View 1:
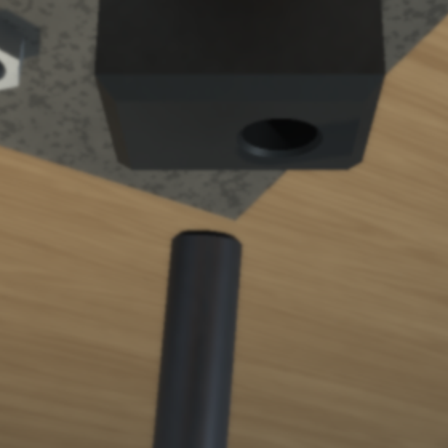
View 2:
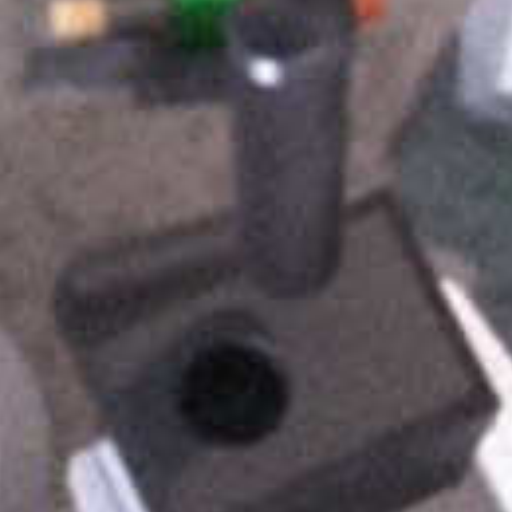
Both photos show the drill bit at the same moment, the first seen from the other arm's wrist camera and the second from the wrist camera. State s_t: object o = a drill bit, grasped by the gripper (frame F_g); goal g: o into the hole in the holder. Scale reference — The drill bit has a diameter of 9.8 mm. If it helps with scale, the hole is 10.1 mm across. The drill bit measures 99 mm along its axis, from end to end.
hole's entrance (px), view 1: (279, 138)
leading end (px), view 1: (207, 235)
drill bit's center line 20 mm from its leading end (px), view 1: (195, 383)
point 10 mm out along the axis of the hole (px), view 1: (280, 207)
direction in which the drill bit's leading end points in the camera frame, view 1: [0.07, -0.97, 0.22]
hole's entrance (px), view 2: (234, 391)
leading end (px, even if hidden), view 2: (290, 254)
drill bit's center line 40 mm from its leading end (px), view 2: (289, 48)
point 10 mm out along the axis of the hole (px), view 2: (232, 372)
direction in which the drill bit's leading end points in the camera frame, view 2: [0.01, 0.34, 0.94]
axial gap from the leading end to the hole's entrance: 11.0 mm
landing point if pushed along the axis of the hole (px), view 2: (289, 280)
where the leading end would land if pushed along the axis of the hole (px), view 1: (208, 162)

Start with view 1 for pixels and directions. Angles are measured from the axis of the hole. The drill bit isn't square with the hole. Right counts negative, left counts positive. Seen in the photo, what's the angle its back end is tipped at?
4°

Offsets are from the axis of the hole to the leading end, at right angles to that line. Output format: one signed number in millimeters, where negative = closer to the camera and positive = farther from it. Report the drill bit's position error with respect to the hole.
7.4

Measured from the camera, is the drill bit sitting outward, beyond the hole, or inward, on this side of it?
Outward

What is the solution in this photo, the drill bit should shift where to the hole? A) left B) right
B

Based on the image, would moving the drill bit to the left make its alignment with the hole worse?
Yes

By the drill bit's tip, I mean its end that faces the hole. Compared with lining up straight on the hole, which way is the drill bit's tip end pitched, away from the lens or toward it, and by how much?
Toward the lens, 9°

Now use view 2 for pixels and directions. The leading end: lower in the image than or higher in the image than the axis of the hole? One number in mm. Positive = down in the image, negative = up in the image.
-11.0

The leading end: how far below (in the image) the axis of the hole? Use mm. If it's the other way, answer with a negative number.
-11.0
